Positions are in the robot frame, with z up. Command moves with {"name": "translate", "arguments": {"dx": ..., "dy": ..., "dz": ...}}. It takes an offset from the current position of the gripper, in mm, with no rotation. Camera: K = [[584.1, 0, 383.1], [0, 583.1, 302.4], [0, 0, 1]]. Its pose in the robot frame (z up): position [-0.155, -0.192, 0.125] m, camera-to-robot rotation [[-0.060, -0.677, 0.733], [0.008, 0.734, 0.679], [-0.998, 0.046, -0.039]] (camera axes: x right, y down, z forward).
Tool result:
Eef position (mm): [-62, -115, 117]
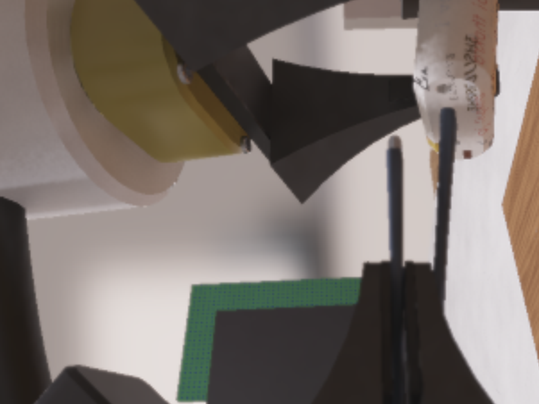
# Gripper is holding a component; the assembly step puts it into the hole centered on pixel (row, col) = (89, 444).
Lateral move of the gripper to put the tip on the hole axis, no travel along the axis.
{"name": "translate", "arguments": {"dx": -3, "dy": -1, "dz": -10}}
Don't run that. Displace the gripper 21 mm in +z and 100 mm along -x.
{"name": "translate", "arguments": {"dx": -100, "dy": 0, "dz": 21}}
